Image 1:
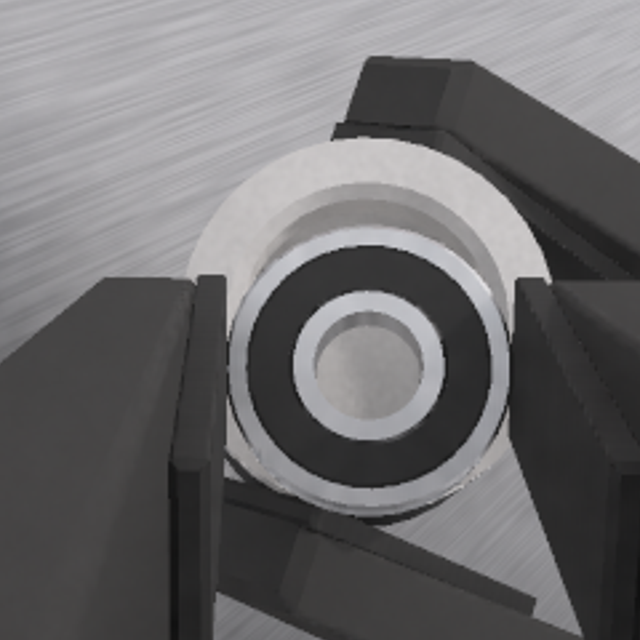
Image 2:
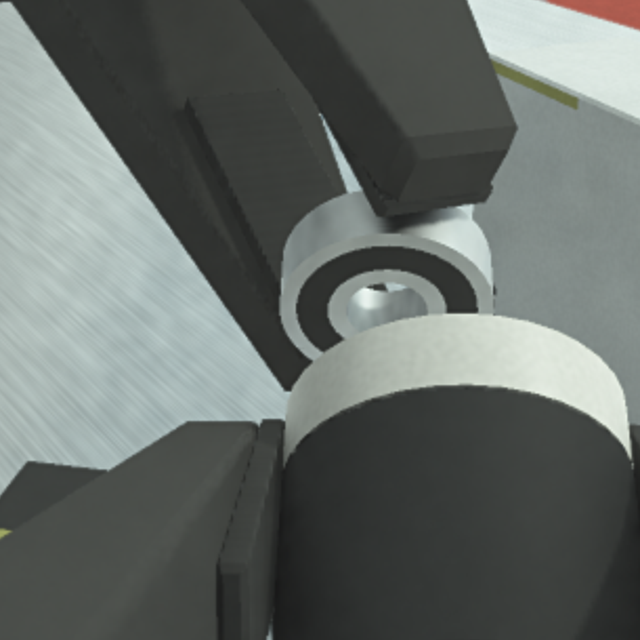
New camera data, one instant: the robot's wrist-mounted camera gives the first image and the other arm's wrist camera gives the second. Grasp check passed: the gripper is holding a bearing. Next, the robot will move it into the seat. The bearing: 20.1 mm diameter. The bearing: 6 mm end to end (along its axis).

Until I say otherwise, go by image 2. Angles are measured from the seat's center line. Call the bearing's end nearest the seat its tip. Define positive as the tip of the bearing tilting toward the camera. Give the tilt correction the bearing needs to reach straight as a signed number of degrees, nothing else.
-2
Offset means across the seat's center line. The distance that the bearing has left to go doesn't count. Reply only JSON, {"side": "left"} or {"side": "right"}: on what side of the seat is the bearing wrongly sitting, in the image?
{"side": "left"}
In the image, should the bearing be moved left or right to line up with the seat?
Right
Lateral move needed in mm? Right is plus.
6.1 mm
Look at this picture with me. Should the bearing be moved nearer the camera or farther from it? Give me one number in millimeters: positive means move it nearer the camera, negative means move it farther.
-1.8 mm
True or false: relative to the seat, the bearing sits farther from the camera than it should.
False
